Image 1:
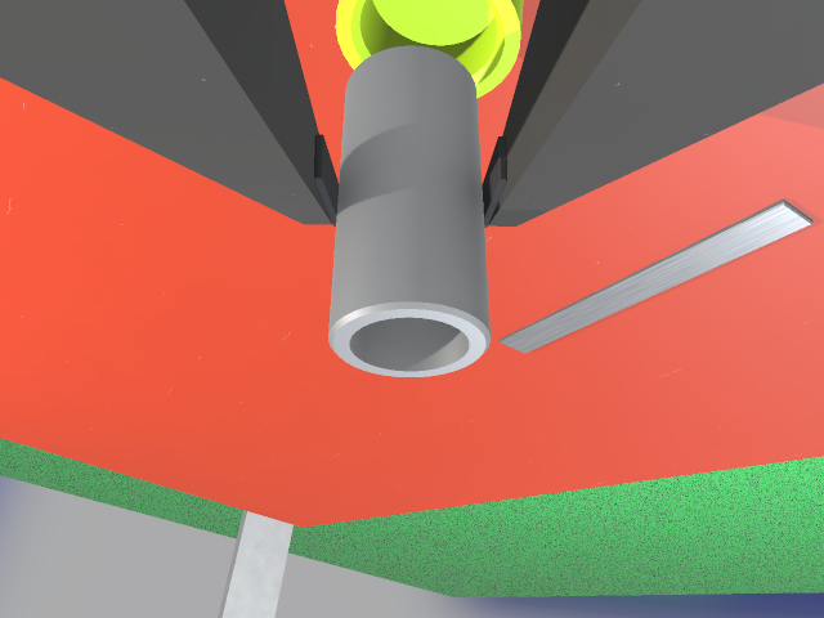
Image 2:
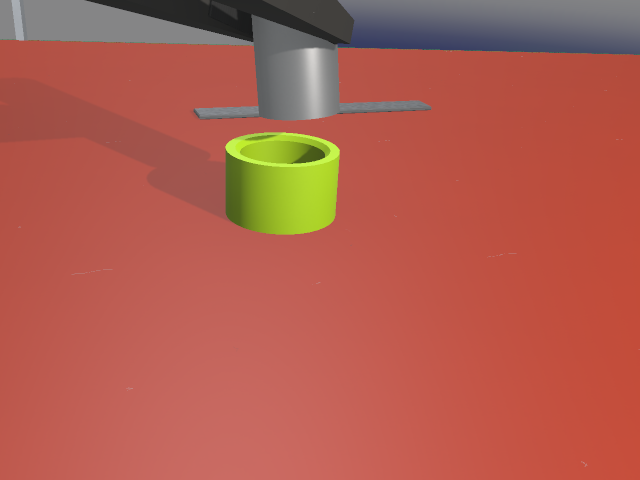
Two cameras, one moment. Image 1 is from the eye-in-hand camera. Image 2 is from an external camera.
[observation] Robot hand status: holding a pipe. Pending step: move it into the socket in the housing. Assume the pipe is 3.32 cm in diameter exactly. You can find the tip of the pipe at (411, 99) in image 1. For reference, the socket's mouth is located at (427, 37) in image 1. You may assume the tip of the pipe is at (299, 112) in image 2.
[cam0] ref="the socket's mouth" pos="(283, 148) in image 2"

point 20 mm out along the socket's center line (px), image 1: (417, 94)
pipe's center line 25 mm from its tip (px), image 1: (410, 176)
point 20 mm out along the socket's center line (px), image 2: (284, 100)
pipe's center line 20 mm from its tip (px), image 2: (296, 62)
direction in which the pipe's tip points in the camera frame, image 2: [0.04, 0.93, 0.35]
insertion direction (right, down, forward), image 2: [-0.06, 0.91, 0.42]
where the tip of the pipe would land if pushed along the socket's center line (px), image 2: (297, 146)
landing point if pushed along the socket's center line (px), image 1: (418, 59)
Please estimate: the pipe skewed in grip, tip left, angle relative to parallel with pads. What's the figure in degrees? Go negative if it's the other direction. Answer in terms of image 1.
0
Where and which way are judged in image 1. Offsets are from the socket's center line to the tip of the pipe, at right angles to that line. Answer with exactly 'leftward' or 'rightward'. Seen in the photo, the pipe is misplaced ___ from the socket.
leftward
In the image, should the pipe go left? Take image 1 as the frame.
No
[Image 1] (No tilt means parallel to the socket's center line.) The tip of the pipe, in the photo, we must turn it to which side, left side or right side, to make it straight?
right
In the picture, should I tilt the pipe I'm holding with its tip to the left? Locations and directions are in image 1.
No
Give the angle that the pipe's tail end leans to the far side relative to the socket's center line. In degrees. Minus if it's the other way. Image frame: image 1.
-1
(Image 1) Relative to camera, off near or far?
Far
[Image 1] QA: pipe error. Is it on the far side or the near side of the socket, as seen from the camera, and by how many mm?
Far side, 7.4 mm
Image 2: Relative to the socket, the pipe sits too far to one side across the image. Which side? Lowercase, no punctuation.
right
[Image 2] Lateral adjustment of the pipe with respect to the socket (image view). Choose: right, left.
Left
